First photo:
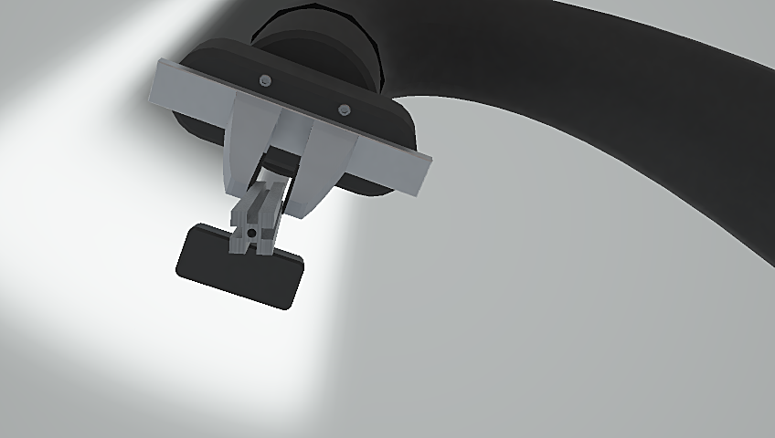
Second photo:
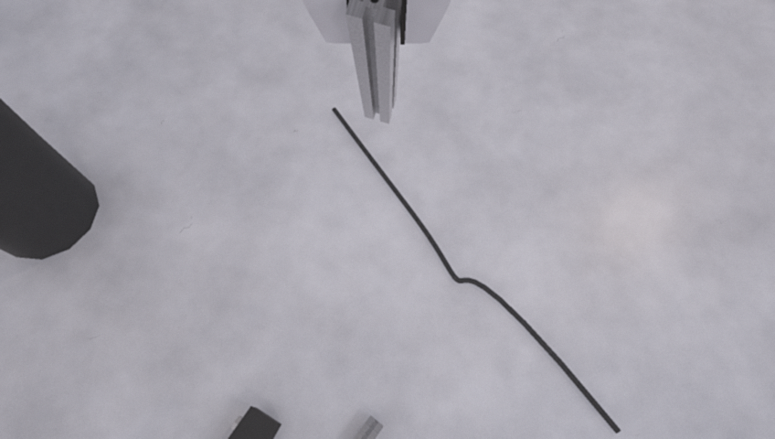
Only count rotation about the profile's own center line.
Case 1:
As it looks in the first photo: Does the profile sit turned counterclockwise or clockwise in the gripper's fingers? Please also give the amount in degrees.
16° counterclockwise

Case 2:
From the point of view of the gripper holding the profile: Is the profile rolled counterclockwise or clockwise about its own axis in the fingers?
clockwise
